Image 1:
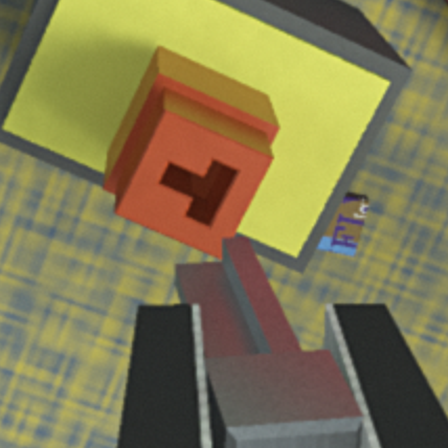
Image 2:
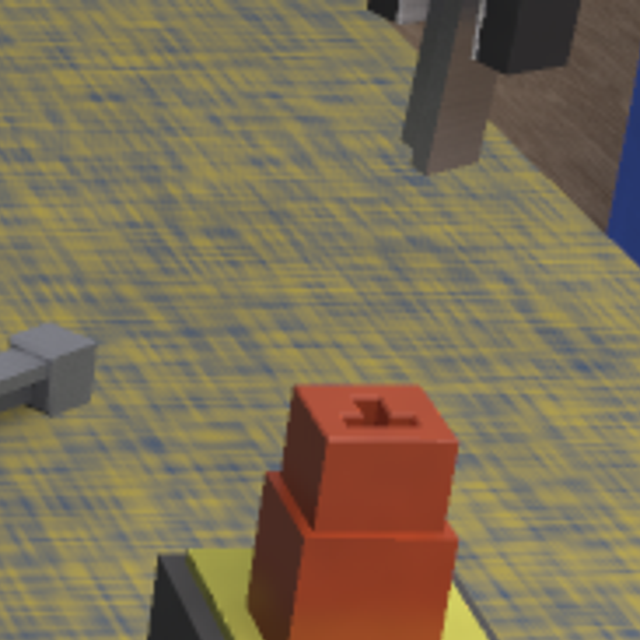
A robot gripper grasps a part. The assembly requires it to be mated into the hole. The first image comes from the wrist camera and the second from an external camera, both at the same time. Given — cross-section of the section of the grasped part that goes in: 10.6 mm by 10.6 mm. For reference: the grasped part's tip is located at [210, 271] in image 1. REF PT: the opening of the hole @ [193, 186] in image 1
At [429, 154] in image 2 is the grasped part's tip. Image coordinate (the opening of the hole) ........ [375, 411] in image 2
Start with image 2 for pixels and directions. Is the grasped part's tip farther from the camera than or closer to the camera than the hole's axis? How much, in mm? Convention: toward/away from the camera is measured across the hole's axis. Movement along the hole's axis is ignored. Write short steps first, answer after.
Image 2: tip at [429, 154], hole at [375, 411]
Image 1: tip at [210, 271], hole at [193, 186]
Let g be the gap along the axis, d the offset away from image 2's camera, and s the offset to the right in image 2
s ≈ 2.0 mm
In image 2 it looks 39.6 mm out along the axis: 0.92 g + 0.38 d = 39.6
In image 1 it looks 12.5 mm out along the axis: 0.33 g - 0.72 d - 0.61 s = 12.5
Solving: g = 42.8 mm, d = 0.6 mm
So: 0.6 mm farther

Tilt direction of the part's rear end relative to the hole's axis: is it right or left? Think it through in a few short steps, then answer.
Tip at [429, 154]
20 mm back along its center line: [455, 33]
If it were straight, that would be at [450, 26]
The difference has a component of 6.4 px right
At about 6.66 px/mm, that's 6.4 / 6.66 = 1.0 mm
Its rear end leans asin(1.0 / 20) = 3° that way, so its tip points left
So: right

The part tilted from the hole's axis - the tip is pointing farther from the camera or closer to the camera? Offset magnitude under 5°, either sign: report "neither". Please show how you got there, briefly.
Tip at [429, 154]
20 mm back along its center line: [455, 33]
If it were straight, that would be at [450, 26]
The difference has a component of 5.6 px closer to the camera
At about 2.02 px/mm, that's 5.6 / 2.02 = 2.8 mm
Its rear end leans asin(2.8 / 20) = 8° that way, so its tip points farther from the camera
So: farther

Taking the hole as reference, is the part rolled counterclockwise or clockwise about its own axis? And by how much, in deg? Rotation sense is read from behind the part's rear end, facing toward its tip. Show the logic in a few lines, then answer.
Across its tip, its midline runs from [408, 138] to [451, 169]
Matched to the hole, that would run from [421, 137] to [438, 170]
So it's rolled about 25° counterclockwise
So: 25° counterclockwise

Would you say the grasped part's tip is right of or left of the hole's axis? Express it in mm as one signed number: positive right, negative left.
2.0

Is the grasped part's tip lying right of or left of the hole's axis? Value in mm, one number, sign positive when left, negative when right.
-2.0
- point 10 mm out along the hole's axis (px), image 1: [195, 205]
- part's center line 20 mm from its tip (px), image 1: [237, 340]
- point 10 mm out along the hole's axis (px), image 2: [384, 352]
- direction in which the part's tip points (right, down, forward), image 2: [-0.10, 0.75, 0.65]
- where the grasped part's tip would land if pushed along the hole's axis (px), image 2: [388, 412]
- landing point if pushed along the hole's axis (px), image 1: [199, 177]
